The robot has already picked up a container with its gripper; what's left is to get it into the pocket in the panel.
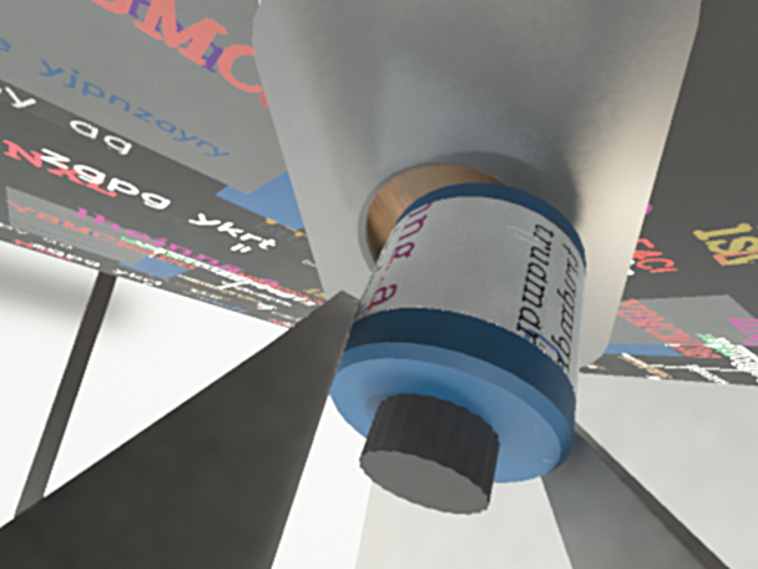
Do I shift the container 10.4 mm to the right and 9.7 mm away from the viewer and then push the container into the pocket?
No. That move goes the wrong way. Swing the container's back end 4° toward the viewer, pivoting on its leading end. Move the container 10.4 mm to the left and 9.7 mm away from the viewer. Then guide it straight in.
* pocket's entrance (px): (446, 250)
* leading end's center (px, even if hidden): (482, 258)
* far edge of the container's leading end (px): (462, 310)
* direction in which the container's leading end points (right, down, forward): [0.34, -0.73, 0.59]
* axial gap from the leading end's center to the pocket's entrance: 10.9 mm
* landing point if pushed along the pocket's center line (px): (488, 235)
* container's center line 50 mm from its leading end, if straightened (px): (439, 410)
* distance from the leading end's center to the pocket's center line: 14.2 mm
